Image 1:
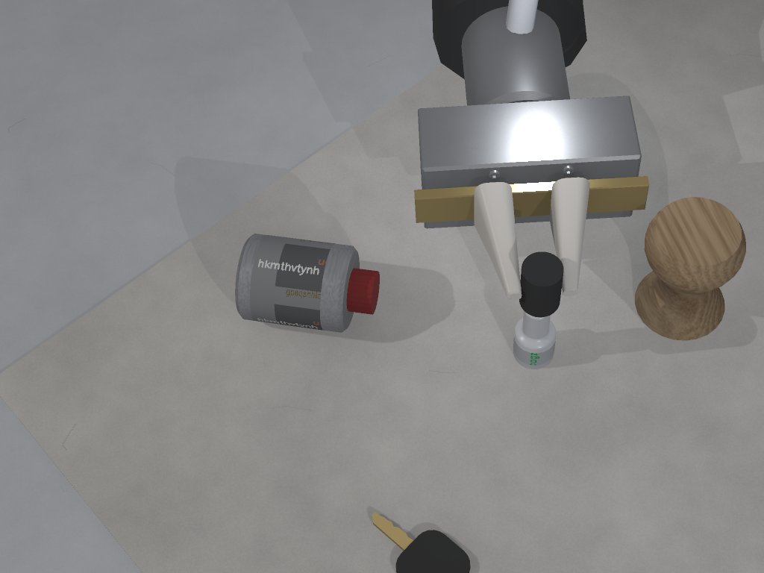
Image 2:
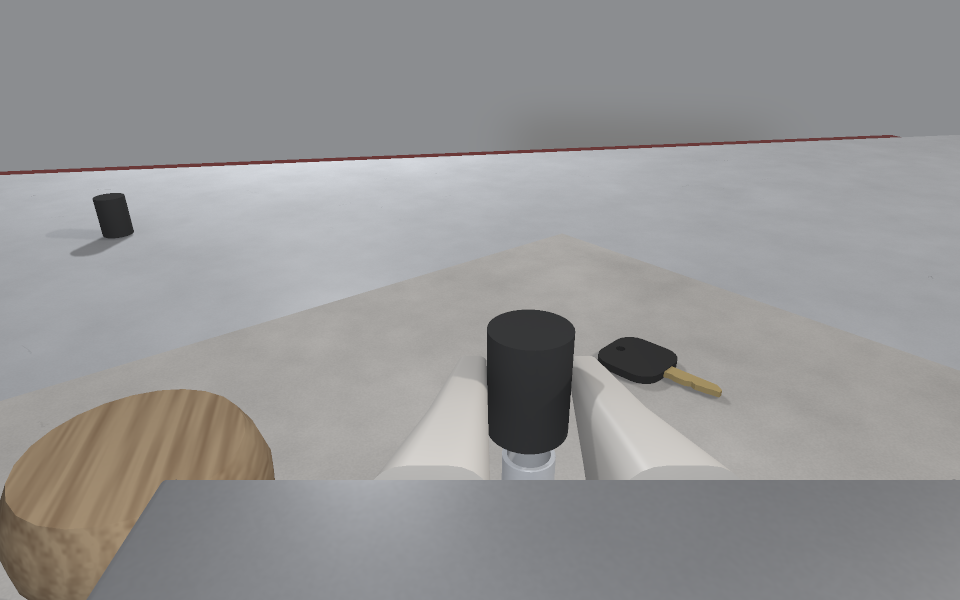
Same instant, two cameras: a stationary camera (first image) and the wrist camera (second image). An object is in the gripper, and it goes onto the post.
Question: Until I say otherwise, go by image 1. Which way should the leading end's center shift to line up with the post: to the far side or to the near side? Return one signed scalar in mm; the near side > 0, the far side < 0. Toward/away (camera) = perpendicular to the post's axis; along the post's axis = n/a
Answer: -0.2
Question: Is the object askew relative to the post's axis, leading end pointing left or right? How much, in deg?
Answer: 0.0 degrees
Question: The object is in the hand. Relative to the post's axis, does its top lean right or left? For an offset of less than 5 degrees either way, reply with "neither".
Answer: neither
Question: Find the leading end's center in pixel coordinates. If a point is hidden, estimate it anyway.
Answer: [539, 300]
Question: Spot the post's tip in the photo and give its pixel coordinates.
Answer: [537, 307]
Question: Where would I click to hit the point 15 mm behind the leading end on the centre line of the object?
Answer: [541, 282]
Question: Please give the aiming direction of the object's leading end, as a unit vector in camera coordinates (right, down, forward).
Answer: [0.05, 0.54, 0.84]
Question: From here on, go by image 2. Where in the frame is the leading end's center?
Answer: [527, 428]
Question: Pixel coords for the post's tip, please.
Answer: [528, 453]
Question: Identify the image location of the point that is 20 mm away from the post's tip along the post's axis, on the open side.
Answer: [531, 379]
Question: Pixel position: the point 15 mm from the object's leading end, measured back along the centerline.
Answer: [529, 372]
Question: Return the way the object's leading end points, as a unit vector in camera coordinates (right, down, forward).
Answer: [0.00, 0.91, 0.42]
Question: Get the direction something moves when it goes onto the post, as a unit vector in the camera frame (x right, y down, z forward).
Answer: [0.00, 0.90, 0.43]
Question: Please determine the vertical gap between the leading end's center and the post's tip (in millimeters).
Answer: 6.7
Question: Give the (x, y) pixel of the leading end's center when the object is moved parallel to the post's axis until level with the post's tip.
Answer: [526, 452]
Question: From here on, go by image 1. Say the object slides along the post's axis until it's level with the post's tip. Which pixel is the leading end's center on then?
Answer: [538, 308]
